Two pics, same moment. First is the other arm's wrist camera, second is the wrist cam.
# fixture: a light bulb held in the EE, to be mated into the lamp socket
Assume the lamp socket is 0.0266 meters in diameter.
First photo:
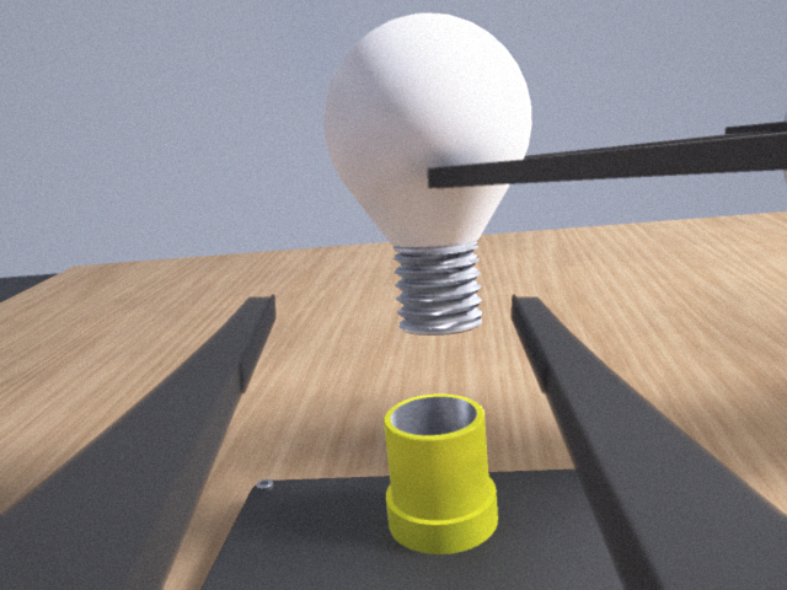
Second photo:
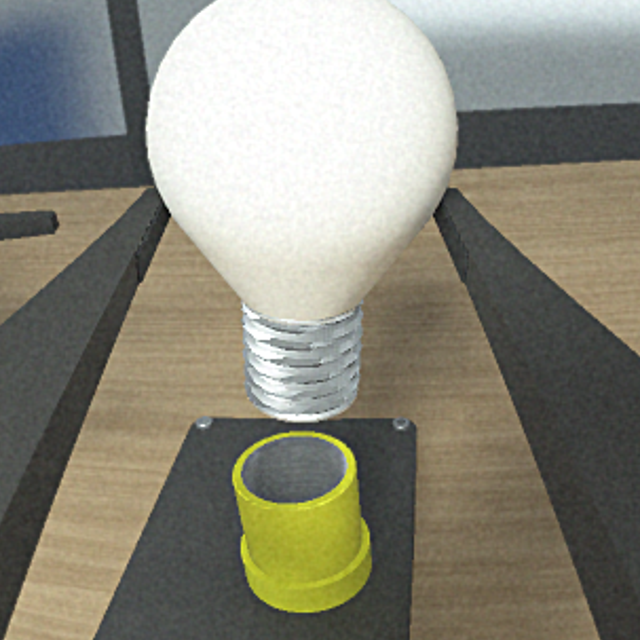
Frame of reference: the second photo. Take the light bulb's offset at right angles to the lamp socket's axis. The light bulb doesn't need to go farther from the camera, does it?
Yes, it does.
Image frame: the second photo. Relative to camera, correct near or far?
Far
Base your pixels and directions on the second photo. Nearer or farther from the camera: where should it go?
farther
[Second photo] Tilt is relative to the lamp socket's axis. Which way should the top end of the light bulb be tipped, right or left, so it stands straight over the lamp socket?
It should be tipped left.
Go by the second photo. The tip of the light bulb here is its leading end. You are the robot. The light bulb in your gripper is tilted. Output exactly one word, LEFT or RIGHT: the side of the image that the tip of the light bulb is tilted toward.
LEFT
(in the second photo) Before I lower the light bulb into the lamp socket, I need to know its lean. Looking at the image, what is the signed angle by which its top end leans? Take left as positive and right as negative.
-6°
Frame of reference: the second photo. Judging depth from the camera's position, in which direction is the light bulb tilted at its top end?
Toward the camera's position
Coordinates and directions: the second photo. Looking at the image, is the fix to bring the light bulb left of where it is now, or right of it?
The fix is to bring it left.
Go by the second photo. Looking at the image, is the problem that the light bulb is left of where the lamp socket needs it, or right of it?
It's right of it.
